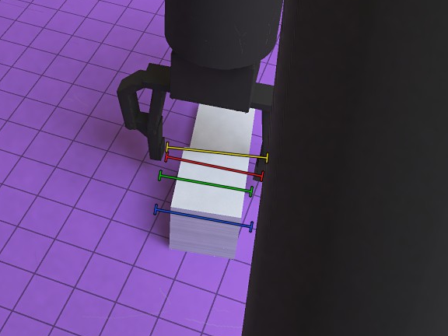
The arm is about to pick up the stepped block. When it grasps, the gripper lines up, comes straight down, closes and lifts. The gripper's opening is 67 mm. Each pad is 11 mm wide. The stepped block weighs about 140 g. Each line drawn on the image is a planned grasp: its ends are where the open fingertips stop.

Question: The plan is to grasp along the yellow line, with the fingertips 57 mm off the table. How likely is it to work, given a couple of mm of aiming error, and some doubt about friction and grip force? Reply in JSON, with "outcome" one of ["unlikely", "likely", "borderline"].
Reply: {"outcome": "unlikely"}
